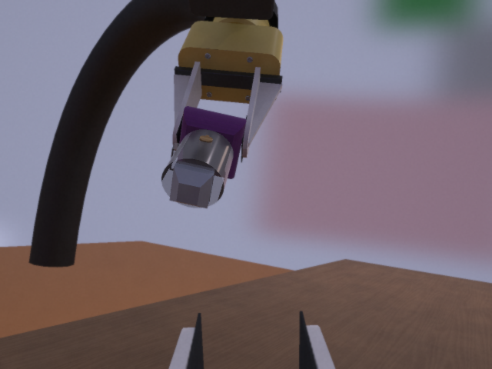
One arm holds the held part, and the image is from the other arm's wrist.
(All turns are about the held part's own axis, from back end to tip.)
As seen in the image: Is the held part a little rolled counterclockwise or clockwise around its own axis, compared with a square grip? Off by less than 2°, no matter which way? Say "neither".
clockwise
